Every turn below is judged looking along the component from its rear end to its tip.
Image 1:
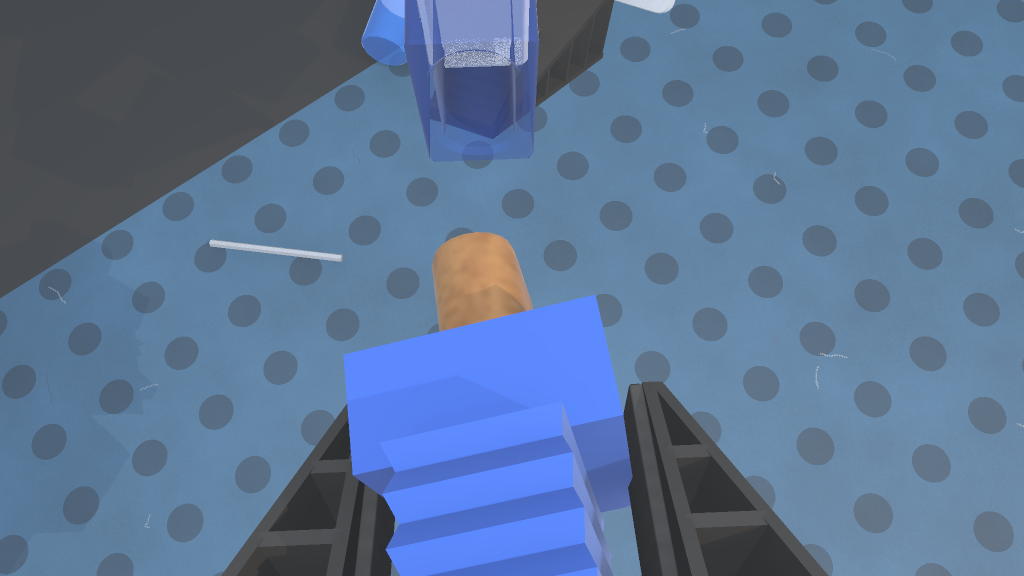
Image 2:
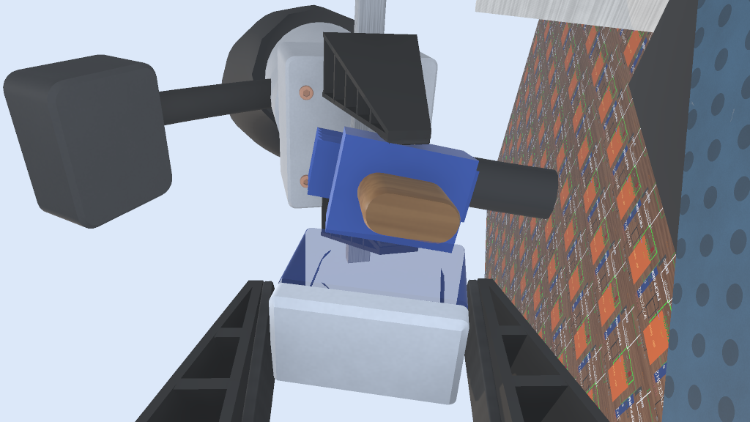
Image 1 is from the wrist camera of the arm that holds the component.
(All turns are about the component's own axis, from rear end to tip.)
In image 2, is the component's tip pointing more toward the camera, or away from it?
toward

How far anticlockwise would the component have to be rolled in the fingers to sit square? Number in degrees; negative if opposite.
-10

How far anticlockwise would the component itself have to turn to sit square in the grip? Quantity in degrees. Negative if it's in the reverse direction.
-10
